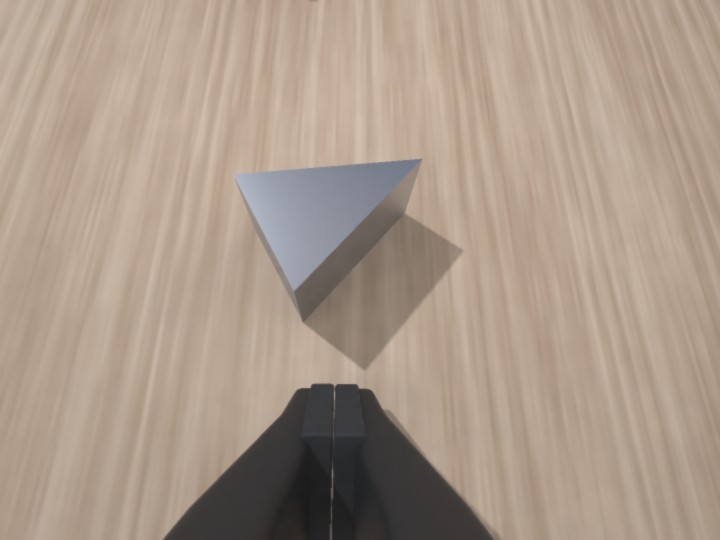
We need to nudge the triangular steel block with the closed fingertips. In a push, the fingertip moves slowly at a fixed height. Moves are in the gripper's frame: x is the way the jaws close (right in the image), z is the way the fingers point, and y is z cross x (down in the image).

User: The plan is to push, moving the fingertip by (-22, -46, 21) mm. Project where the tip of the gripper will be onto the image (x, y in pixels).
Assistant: (271, 261)

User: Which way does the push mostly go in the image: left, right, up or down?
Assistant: up

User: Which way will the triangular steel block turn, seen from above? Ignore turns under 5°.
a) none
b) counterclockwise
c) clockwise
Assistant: c

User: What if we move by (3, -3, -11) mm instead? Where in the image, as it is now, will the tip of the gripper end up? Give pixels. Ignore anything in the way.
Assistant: (346, 433)
